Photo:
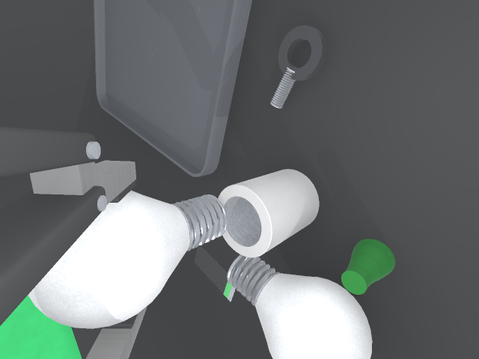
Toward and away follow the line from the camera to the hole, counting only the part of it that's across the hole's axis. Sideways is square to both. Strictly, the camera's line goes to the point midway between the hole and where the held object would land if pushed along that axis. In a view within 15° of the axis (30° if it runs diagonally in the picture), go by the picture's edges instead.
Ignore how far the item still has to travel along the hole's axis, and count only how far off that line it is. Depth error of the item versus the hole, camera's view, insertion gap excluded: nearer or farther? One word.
farther

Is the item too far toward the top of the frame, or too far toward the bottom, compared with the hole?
Too far toward the top

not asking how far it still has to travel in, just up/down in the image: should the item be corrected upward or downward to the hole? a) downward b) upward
a

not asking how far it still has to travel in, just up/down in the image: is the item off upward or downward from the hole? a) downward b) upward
b
